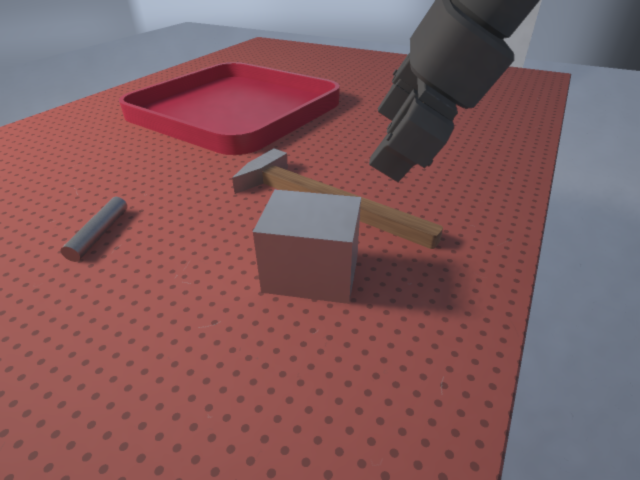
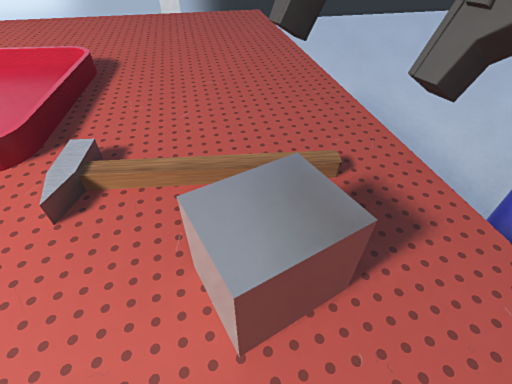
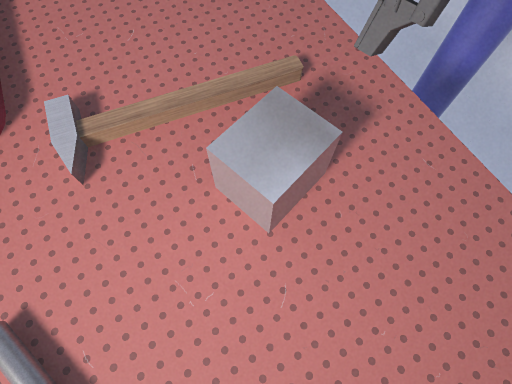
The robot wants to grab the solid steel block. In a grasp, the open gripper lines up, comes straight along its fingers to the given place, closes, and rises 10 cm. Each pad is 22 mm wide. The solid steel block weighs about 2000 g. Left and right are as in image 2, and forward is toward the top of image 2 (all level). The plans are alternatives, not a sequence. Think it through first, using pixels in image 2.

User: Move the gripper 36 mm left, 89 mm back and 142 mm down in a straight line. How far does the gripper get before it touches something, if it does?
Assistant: Path of the gripper's tip: [344, 53] to [262, 370]
Height above the table: 113 mm to -28 mm
After 98 mm, a finger hits the solid steel block at [241, 205].
Answer: About 98 mm

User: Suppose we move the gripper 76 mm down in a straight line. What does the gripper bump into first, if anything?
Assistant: Path of the gripper's tip: [344, 53] to [318, 179]
Height above the table: 113 mm to 38 mm
Nothing is in the way.
Answer: Nothing
